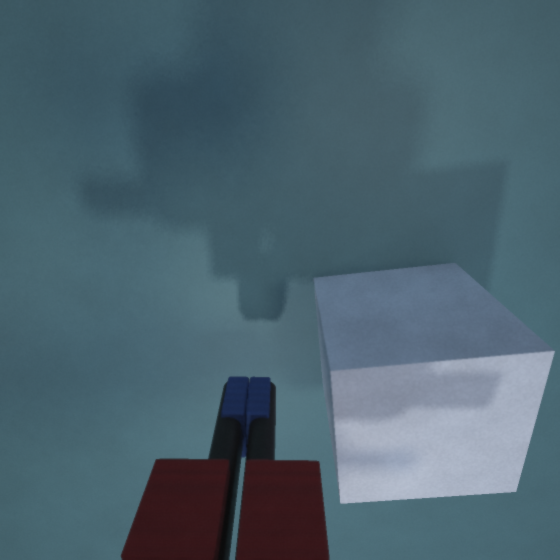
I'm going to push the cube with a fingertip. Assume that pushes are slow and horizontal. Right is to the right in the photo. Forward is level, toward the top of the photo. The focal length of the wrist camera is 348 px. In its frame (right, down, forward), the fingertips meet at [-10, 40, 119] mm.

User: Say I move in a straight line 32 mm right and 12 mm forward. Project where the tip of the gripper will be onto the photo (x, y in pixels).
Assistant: [345, 370]

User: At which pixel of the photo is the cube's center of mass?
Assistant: [402, 372]

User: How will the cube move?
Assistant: It slides, and turns clockwise by about 10° (seen from above).

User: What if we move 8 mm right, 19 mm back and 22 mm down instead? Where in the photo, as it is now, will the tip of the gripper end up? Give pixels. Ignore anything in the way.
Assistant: [275, 392]

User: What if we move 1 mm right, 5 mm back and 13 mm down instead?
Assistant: [256, 382]

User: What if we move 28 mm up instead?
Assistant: [241, 474]

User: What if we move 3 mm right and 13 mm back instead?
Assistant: [260, 424]
